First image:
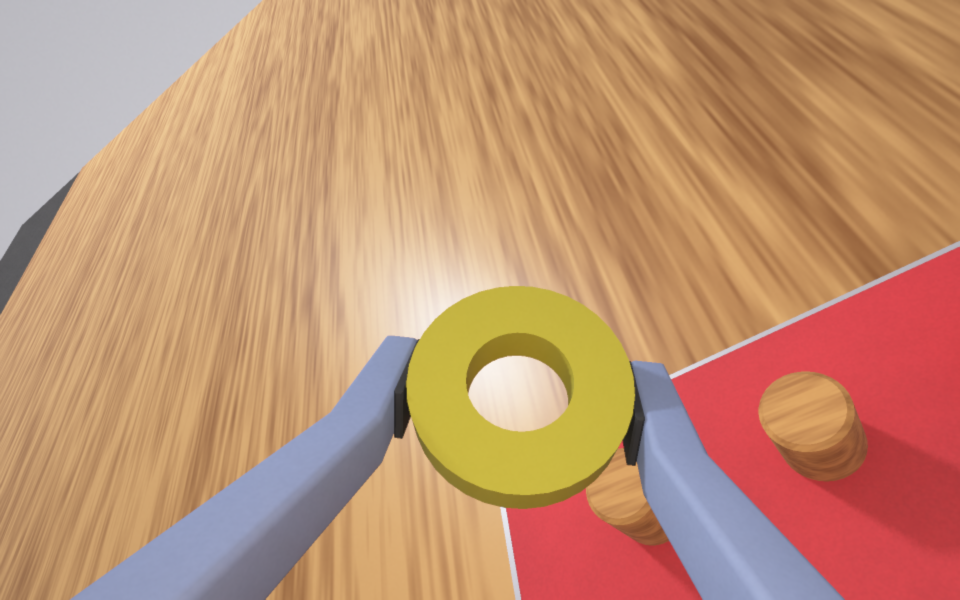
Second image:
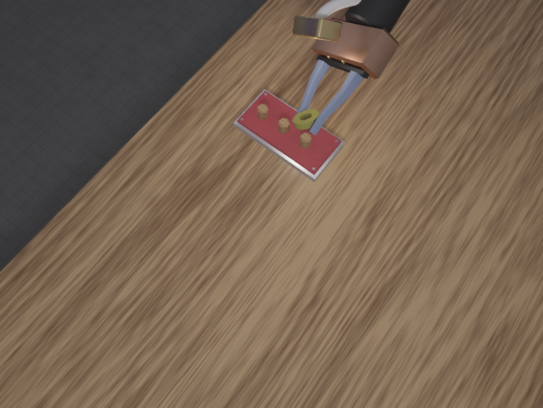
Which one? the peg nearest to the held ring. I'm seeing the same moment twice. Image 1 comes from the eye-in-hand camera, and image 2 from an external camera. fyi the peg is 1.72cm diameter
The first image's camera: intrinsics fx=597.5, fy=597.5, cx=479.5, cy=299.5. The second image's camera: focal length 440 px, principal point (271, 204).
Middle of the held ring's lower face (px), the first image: (517, 400)
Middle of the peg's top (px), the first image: (618, 483)
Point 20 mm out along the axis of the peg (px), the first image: (577, 452)
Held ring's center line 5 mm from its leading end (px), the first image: (519, 388)
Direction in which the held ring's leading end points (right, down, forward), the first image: [0.01, 0.54, 0.84]
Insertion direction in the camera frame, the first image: [0.56, 0.51, 0.65]
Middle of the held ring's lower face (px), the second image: (307, 122)
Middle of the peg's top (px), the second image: (305, 137)
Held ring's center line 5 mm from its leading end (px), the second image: (306, 118)
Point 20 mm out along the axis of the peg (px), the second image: (306, 130)
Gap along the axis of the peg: 43.2 mm
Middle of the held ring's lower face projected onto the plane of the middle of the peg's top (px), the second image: (305, 137)
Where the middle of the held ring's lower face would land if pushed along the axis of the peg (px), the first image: (618, 478)
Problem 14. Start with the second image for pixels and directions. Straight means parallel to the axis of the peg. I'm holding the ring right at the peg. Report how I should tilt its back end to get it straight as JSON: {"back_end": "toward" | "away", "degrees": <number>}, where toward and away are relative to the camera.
{"back_end": "toward", "degrees": 26.7}
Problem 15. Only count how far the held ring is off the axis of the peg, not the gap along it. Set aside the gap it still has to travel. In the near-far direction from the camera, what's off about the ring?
It's too near the camera.
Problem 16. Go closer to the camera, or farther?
Farther.
